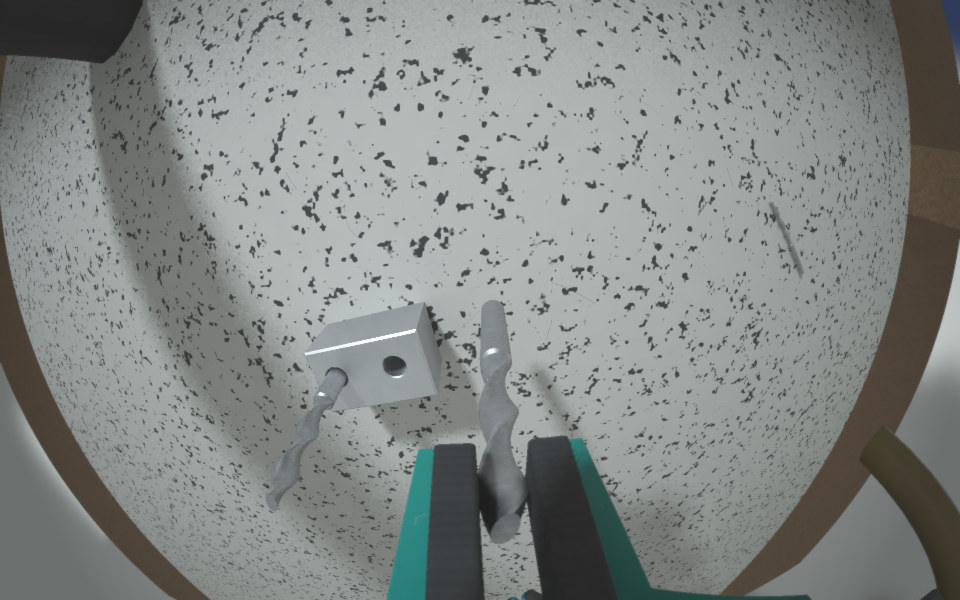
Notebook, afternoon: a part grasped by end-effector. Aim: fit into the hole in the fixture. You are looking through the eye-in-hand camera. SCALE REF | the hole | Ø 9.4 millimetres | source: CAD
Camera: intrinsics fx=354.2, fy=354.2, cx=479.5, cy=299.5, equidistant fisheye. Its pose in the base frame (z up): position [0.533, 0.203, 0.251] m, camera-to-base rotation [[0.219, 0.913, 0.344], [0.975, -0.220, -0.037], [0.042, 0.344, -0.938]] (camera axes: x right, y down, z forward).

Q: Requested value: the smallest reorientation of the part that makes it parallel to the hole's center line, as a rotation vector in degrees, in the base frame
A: [-3, 3, 0]
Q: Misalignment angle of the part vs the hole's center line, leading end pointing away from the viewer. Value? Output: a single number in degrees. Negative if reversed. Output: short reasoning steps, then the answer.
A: If it were straight, the part would be seen about 22° from end-on
It's seen about 20° from end-on
Its rear end leans 22 - 20 = 2° toward the viewer, so its leading end points away from the viewer
Answer: 2
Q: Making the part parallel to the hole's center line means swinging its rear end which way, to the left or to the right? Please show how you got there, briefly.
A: Leading end at (492,310)
50 mm back along its center line: (497,386)
If it were straight, that would be at (509,392)
The difference has a component of 12.9 px to the left
At about 4.39 px/mm, that's 12.9 / 4.39 = 2.9 mm
Its rear end leans asin(2.9 / 50) = 3° that way, so its leading end points to the right
Answer: right
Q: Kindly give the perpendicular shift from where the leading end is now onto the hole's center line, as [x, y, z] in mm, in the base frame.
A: [15.4, -42.2, 0.0]
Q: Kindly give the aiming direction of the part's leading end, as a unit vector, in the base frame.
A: [0.04, 0.05, -1.00]
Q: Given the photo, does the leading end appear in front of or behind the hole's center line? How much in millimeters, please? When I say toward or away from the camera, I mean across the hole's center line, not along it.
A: 30.1 mm in front
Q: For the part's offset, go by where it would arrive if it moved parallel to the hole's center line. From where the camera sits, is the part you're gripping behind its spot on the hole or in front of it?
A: In front
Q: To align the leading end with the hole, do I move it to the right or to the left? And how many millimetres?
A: 33.3 mm left
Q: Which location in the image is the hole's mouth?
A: (394,366)
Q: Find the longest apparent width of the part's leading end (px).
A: 18
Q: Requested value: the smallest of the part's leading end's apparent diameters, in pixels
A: 17
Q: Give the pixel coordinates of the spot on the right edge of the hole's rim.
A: (406,368)
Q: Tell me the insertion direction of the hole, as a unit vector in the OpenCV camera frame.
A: [-0.04, -0.34, 0.94]
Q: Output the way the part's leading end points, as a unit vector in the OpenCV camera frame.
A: [0.01, -0.31, 0.95]
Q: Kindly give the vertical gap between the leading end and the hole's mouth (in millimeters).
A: 2.4
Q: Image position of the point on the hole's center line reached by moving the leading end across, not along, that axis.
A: (393,370)
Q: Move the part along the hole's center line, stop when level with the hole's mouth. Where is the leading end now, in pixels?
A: (492,307)
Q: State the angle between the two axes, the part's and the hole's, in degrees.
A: 4
